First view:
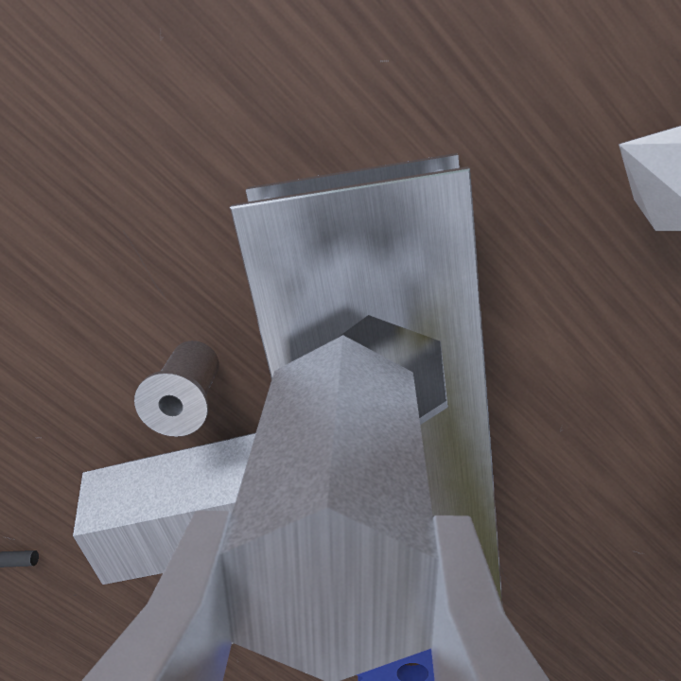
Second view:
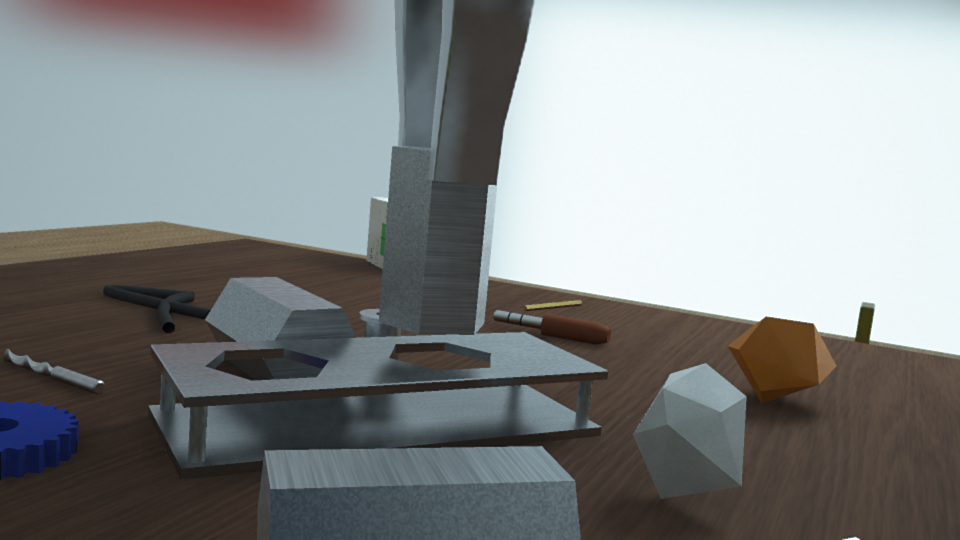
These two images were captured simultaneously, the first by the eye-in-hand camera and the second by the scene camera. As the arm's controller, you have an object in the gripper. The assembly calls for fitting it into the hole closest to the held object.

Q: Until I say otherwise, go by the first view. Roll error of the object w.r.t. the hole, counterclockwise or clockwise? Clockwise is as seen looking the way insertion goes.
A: clockwise
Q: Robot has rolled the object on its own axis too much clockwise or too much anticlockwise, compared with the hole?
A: clockwise
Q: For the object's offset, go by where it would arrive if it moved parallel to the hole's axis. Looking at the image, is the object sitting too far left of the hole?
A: Yes
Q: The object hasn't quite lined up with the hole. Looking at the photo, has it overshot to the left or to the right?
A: It has overshot to the left.
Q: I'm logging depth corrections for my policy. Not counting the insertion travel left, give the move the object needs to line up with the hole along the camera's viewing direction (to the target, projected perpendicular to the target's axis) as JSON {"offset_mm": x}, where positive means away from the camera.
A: {"offset_mm": -2}
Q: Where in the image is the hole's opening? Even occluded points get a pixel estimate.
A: (379, 383)
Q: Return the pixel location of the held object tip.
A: (343, 405)
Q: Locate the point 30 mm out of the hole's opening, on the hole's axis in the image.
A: (381, 444)
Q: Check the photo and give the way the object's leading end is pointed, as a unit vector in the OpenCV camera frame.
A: [0.04, -0.43, 0.90]
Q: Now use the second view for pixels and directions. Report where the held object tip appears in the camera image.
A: (432, 322)
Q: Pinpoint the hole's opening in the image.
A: (441, 355)
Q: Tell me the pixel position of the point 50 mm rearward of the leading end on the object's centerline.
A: (443, 191)
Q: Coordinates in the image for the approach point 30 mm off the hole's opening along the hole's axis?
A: (448, 276)
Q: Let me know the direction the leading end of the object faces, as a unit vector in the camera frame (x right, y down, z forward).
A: [-0.09, 0.98, 0.16]
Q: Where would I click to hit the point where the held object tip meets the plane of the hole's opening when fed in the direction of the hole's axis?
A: (430, 348)
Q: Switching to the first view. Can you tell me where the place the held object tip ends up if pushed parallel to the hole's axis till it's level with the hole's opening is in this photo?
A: (345, 387)
